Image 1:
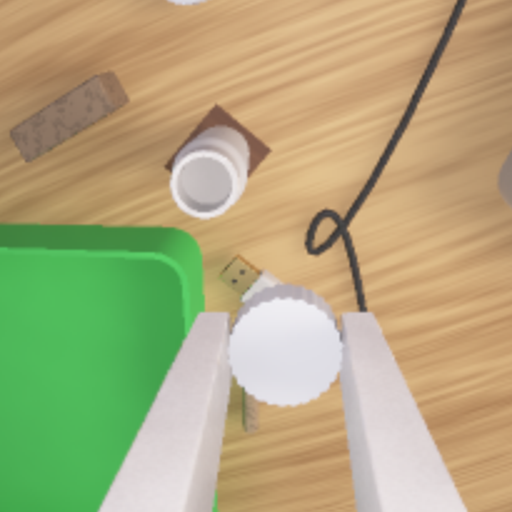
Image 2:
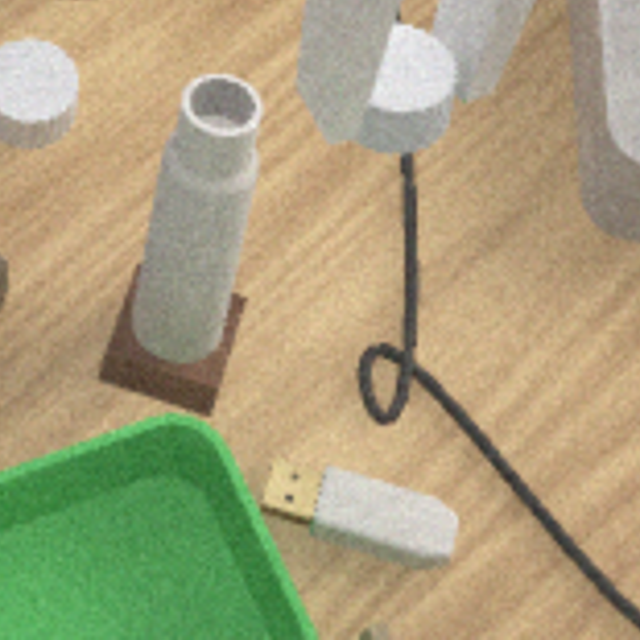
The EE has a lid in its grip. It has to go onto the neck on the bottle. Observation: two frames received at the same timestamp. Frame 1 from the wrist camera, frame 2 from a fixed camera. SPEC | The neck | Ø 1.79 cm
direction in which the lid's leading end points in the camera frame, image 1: [0.00, -0.17, 0.99]
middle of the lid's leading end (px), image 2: (390, 109)
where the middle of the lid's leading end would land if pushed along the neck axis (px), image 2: (369, 188)
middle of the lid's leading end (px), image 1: (285, 334)
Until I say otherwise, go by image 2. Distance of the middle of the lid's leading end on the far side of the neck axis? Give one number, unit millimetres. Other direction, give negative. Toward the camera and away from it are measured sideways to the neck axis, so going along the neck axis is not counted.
-13
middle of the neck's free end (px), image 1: (204, 184)
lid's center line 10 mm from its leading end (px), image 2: (395, 76)
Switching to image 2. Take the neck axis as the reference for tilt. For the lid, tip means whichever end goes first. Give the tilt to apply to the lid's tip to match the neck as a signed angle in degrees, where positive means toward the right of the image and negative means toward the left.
-4°
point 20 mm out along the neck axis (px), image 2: (234, 43)
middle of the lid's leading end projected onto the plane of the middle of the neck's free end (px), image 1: (281, 299)
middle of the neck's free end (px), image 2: (222, 103)
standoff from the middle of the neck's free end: 26 mm
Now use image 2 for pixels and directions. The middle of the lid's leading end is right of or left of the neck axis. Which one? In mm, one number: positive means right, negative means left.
+35
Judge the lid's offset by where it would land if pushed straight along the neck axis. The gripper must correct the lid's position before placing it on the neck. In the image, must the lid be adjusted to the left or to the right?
To the left
